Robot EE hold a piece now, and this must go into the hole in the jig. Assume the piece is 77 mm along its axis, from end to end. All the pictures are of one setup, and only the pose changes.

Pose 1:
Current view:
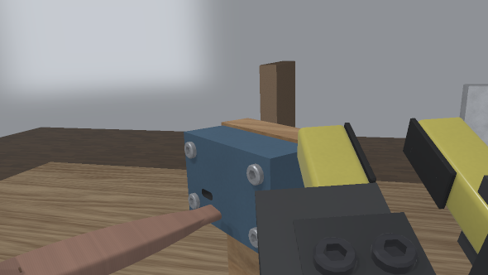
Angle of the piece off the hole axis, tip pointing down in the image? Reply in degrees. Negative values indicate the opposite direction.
-2
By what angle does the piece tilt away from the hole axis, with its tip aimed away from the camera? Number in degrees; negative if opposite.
0
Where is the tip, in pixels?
(215, 211)

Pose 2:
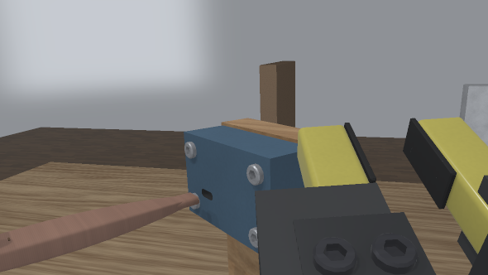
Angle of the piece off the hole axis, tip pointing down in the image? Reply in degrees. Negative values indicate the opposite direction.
0
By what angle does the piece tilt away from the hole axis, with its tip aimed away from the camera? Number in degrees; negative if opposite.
0
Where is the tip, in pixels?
(194, 198)

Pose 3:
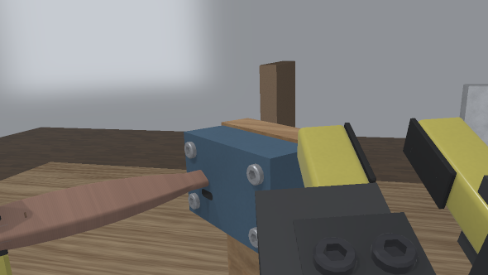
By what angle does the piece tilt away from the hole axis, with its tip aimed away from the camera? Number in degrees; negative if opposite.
-3
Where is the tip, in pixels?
(204, 177)

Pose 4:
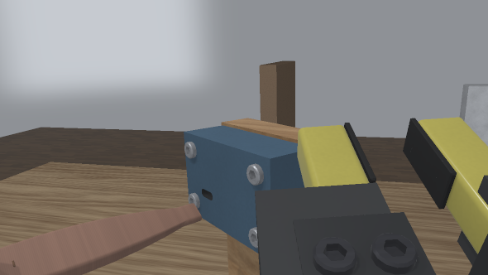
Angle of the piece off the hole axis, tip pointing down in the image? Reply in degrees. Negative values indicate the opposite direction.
-1
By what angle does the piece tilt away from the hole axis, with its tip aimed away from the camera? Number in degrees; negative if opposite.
0
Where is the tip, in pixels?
(196, 211)

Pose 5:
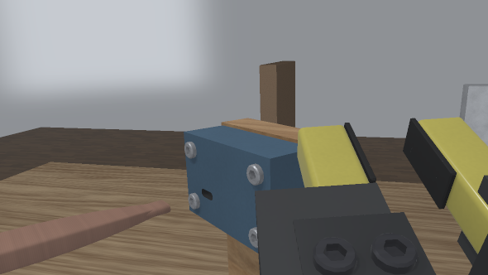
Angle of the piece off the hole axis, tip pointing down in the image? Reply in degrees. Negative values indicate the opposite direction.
0
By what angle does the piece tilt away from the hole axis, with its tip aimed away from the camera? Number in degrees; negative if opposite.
0
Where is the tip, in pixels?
(165, 205)

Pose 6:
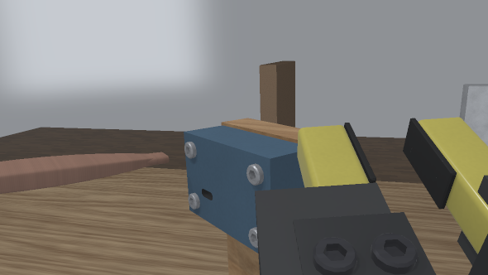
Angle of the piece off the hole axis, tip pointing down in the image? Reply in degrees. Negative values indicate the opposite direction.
+4
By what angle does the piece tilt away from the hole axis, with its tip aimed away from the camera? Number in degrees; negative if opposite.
+1
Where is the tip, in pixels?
(165, 157)

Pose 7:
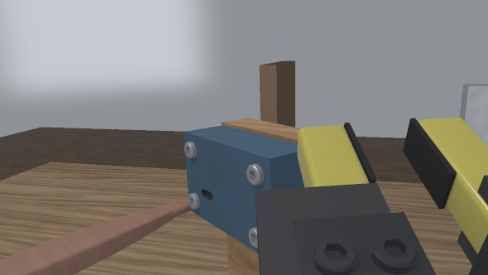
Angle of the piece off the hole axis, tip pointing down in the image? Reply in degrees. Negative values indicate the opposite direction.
-6
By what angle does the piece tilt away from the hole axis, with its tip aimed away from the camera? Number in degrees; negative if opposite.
+3
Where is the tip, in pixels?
(185, 204)
